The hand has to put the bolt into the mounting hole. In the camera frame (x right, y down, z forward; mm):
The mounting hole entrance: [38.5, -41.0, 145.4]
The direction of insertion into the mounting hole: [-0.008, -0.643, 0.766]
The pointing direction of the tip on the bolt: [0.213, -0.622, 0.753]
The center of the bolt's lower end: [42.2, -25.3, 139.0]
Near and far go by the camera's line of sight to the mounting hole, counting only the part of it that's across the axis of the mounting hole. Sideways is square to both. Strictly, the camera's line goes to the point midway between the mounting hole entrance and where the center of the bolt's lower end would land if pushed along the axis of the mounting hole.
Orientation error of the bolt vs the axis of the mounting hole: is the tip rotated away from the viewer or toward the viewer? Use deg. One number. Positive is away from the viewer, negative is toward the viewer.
+7
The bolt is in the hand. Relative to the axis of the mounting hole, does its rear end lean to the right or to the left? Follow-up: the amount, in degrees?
11° left
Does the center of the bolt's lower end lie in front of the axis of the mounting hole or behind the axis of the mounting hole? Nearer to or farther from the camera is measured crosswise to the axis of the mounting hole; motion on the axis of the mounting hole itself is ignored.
behind
